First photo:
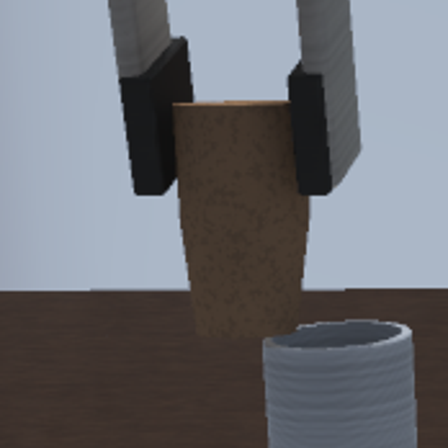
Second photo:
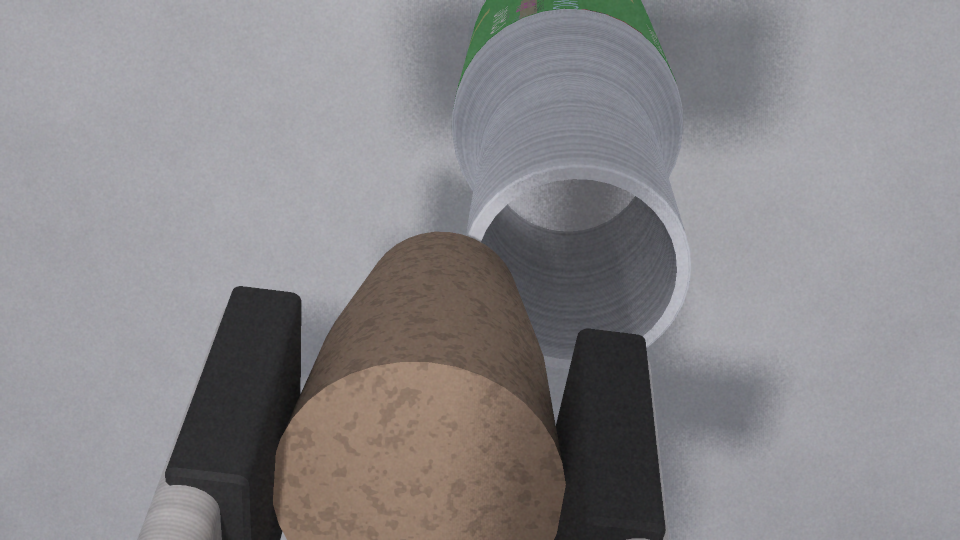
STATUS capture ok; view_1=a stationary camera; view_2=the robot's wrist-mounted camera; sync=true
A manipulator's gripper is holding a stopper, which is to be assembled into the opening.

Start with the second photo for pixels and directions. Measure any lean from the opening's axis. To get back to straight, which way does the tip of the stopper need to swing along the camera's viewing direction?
Toward the camera
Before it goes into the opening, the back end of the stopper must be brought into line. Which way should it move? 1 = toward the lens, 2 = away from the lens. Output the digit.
2
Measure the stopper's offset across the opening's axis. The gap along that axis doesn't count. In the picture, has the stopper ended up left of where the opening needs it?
Yes
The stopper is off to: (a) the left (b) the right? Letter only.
a
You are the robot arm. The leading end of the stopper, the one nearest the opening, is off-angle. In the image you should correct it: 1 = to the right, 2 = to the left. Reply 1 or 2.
1
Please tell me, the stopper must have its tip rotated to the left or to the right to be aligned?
To the right.
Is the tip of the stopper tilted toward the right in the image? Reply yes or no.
no
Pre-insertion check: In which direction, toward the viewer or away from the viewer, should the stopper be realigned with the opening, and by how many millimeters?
Toward the viewer, 4.9 mm
